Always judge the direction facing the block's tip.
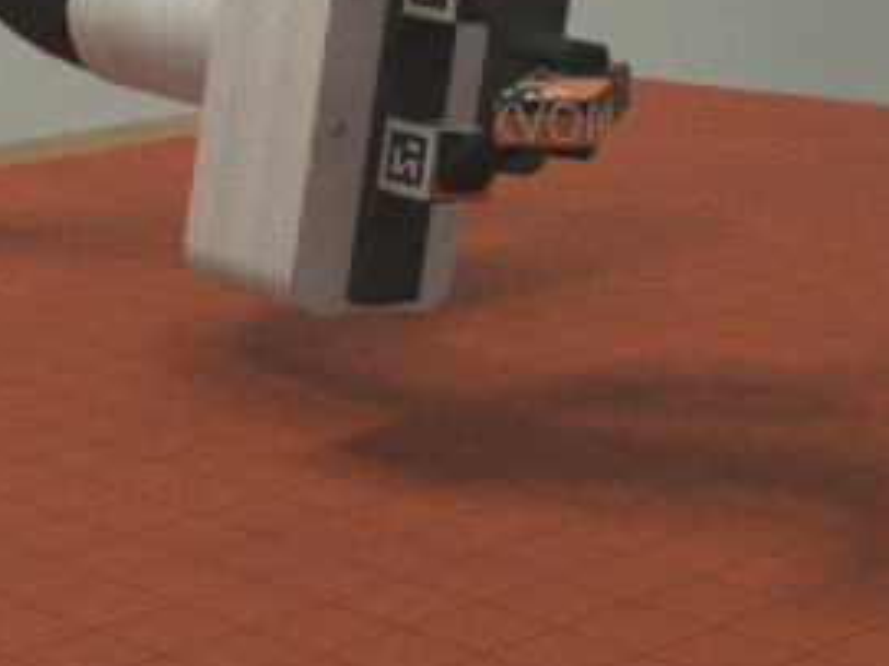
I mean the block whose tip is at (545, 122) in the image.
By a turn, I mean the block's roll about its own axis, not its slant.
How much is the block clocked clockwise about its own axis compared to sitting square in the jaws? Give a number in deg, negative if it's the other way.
-9
